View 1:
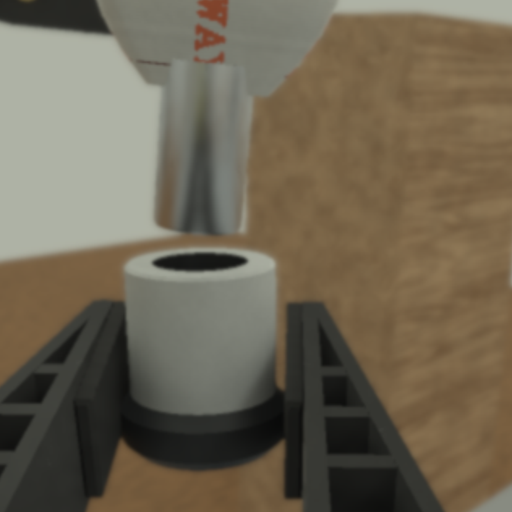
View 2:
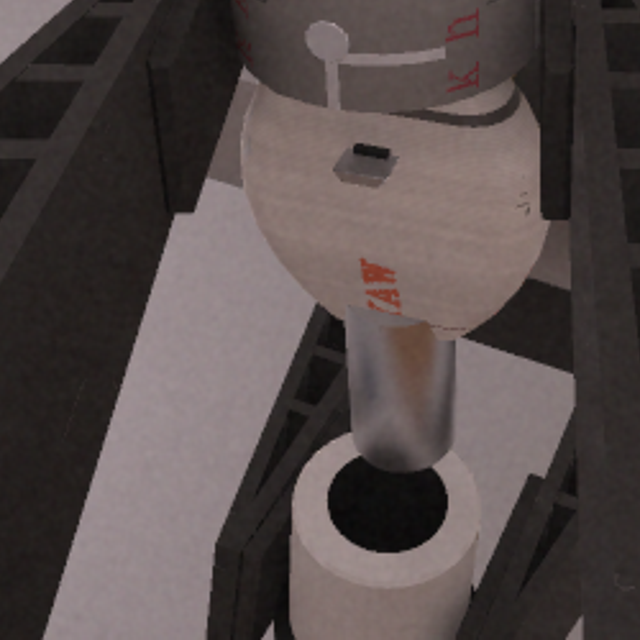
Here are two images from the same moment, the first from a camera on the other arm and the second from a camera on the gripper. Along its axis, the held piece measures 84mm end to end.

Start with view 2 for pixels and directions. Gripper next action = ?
Swing the held piece's rear end 5 degrees to the right and 3 degrees nearer to the camera, pivoting on its tip. Shift the held piece 1.1 mm to the left and 3.9 mm nearer to the camera. Then guide it straight in.
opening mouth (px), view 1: (200, 261)
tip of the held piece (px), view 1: (197, 226)
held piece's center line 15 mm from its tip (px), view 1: (207, 95)
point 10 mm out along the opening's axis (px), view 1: (197, 179)
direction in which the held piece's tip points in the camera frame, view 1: [-0.10, 0.95, 0.30]
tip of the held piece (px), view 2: (404, 433)
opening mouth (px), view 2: (387, 499)
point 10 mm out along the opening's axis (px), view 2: (393, 430)
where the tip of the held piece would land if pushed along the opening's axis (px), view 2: (401, 467)
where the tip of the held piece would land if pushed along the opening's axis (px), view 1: (198, 268)
